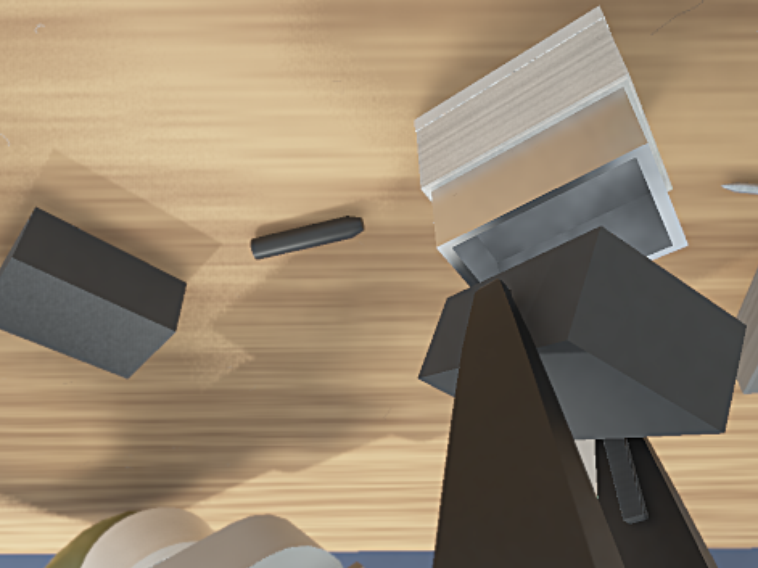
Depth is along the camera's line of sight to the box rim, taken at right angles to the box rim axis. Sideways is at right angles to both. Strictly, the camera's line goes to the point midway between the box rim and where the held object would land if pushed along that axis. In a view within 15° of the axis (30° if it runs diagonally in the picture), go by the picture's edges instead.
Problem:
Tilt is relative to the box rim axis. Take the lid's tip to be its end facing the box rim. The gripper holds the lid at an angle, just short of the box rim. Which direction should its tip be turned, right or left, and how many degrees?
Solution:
Left, 26 degrees
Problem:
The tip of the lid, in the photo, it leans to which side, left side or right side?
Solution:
right
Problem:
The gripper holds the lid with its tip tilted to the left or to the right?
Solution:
The tip is tilted to the right.
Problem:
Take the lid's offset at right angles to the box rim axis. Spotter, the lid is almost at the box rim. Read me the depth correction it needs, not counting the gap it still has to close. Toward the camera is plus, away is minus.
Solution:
+4.1 mm
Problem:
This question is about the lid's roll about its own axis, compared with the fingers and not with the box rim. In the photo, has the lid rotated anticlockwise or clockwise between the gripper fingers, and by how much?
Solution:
It has rotated 20° anticlockwise between the fingers.
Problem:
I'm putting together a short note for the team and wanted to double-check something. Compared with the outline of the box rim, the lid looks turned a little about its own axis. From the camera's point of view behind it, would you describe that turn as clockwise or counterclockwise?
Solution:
Counterclockwise
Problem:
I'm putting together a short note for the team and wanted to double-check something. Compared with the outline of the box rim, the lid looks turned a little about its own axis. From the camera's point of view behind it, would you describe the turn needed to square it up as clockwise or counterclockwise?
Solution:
Clockwise
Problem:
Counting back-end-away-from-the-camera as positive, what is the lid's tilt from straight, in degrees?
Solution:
7 degrees
